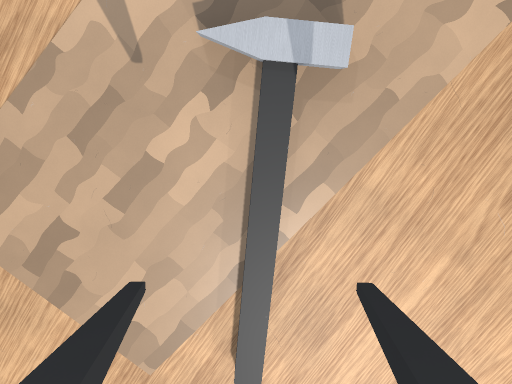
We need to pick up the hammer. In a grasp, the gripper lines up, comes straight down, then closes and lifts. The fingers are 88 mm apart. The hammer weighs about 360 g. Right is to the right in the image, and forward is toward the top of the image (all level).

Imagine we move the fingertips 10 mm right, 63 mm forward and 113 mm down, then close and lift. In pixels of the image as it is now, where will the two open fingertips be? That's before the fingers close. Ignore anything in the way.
[199, 112] and [333, 113]

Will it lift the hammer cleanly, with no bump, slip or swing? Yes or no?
Yes

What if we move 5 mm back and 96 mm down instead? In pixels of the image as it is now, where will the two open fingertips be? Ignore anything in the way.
[185, 219] and [318, 220]

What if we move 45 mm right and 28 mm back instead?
[252, 343] and [453, 344]

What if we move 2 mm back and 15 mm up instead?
[135, 309] and [366, 310]

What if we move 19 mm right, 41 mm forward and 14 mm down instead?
[191, 182] and [399, 183]
